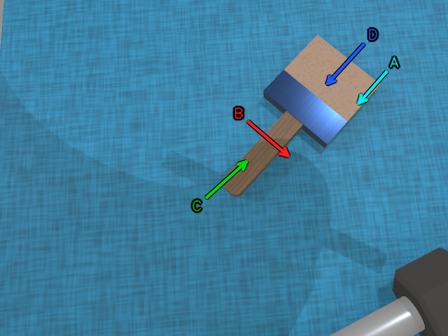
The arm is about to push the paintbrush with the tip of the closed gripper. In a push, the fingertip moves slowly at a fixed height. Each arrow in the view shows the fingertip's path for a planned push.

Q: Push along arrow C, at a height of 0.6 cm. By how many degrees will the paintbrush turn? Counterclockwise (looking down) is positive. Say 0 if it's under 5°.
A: 0
